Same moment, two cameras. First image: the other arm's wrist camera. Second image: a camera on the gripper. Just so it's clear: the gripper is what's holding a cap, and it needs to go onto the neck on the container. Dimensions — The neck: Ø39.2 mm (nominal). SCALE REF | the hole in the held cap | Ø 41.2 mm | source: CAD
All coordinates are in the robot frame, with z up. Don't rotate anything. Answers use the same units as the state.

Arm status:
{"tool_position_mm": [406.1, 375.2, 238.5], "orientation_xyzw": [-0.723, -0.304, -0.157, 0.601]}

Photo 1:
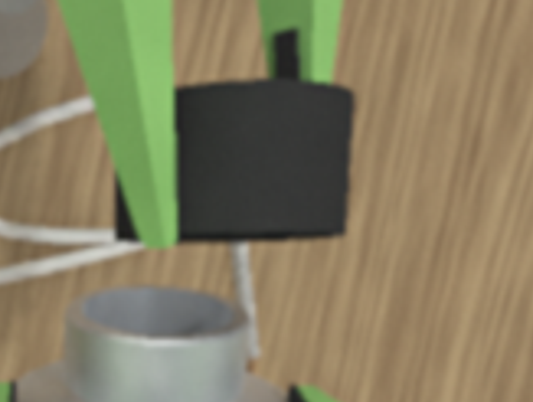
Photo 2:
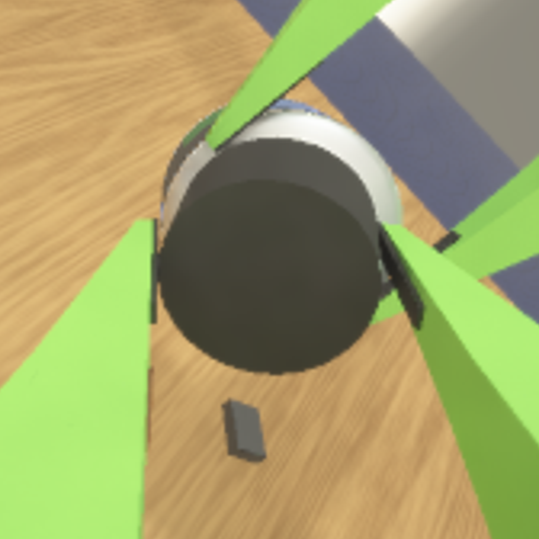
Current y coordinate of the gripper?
375.2
